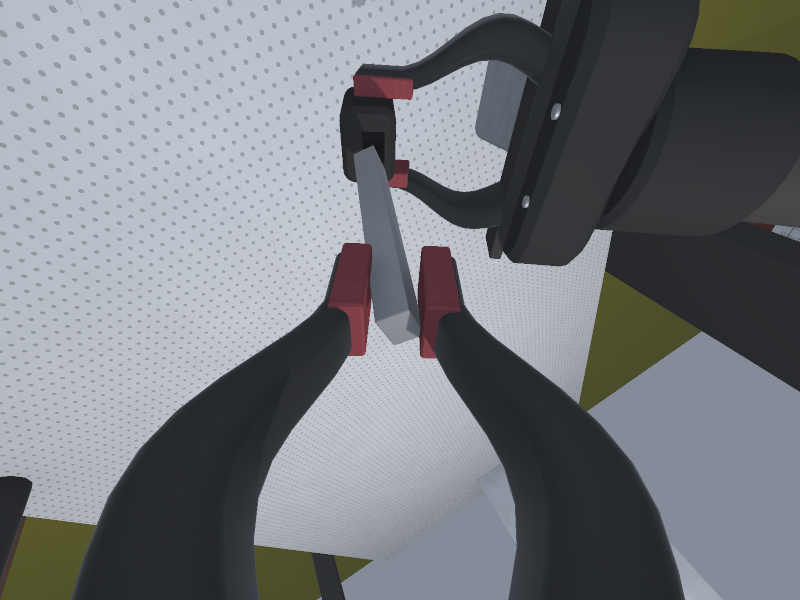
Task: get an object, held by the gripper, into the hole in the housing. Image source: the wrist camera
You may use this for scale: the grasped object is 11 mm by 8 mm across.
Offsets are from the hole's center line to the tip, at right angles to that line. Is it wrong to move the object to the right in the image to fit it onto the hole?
No

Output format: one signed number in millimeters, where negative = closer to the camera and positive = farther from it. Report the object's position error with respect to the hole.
1.6

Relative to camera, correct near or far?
Near

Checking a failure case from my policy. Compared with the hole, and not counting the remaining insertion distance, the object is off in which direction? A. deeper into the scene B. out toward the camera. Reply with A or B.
A

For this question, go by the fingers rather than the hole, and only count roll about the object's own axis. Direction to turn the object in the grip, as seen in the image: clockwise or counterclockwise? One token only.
clockwise

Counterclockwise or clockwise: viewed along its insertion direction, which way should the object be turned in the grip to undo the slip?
It should be turned clockwise in the grip.

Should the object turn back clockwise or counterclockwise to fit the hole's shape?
clockwise

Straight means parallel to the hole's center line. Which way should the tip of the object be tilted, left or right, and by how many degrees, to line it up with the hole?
Right, 6 degrees

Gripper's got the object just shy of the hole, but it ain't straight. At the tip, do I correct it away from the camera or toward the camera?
Away

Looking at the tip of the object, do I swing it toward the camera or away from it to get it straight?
Away
